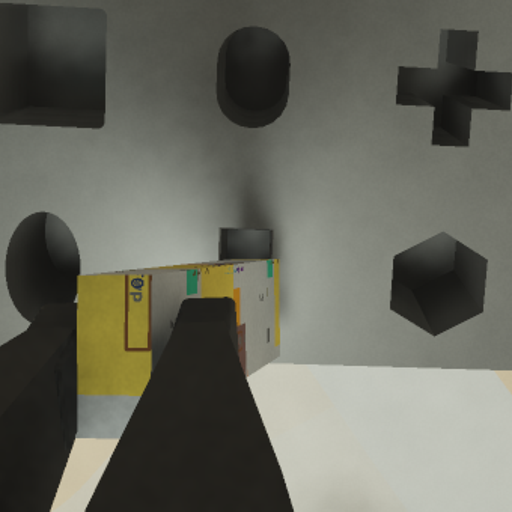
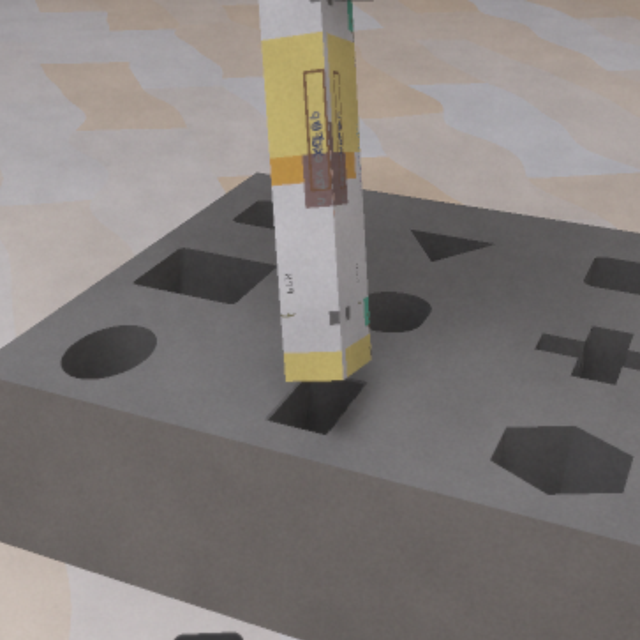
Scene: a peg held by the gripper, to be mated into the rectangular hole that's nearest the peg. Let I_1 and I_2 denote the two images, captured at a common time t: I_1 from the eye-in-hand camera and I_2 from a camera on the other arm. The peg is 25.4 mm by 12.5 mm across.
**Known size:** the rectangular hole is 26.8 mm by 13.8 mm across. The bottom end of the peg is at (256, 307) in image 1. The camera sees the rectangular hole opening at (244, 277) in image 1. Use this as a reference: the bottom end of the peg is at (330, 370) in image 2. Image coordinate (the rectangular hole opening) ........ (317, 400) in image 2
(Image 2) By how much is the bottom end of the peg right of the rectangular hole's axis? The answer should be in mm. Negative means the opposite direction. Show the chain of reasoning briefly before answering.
Leading end at (330, 370), rectangular hole at (317, 400)
Gap along the axis ≈ 10.8 mm
Pushed straight in, it lands at (326, 413)
Its miss has a component of 9.9 px right
Scale that way ≈ 4.45 px/mm
Offset = 9.9 / 4.45 = 2.2 mm
Final answer: 2.2
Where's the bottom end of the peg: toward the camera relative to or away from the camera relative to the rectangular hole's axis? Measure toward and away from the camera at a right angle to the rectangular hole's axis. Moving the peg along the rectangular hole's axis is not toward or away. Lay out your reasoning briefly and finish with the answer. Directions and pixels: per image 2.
Image 2: leading end at (330, 370), rectangular hole at (317, 400)
Image 1: leading end at (256, 307), rectangular hole at (244, 277)
Let g be the gap along the axis, d the offset away from image 2's camera, and s the offset to the right in image 2
s ≈ 2.2 mm
In image 2 it looks 6.8 mm out along the axis: 0.88 g + 0.48 d = 6.8
In image 1 it looks 7.5 mm out along the axis: 0.3 g - 0.88 d - 0.36 s = 7.5
Solving: g = 10.8 mm, d = -5.7 mm
Final answer: toward
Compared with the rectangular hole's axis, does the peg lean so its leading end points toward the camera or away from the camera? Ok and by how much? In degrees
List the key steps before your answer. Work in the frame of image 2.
If it were straight, the peg would be seen about 63° from end-on
It's seen about 81° from end-on
Its back end leans 81 - 63 = 18° away from the camera, so its leading end points toward the camera
Final answer: 18° toward
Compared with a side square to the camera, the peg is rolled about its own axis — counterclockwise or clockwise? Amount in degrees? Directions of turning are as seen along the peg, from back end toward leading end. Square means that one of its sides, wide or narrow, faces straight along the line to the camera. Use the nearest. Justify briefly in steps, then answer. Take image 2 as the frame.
Across its leading end, its midline runs from (302, 370) to (358, 369)
Square to the camera, that would run from (301, 372) to (358, 368)
So it's rolled about 16° clockwise
Final answer: 16° clockwise
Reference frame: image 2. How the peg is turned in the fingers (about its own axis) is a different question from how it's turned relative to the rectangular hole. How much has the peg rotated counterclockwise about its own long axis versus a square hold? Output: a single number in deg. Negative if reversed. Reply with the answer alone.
-1
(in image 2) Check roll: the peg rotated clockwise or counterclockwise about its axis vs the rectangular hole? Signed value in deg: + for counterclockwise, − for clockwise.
5
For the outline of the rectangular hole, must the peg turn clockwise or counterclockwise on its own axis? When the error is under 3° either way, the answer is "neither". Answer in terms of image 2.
clockwise
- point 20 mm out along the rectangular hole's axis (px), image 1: (241, 301)
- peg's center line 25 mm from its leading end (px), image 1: (231, 315)
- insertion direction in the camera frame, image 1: [-0.06, -0.16, 0.99]
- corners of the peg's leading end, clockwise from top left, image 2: (285, 381), (318, 361), (371, 359), (343, 380)
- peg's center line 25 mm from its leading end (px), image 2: (322, 254)
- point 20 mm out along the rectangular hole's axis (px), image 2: (324, 320)
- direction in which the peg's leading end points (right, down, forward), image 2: [0.09, 0.97, 0.22]
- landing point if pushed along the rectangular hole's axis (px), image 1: (257, 293)
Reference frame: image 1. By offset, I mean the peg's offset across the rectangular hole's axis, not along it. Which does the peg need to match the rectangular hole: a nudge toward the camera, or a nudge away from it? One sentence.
It needs a nudge toward the camera.
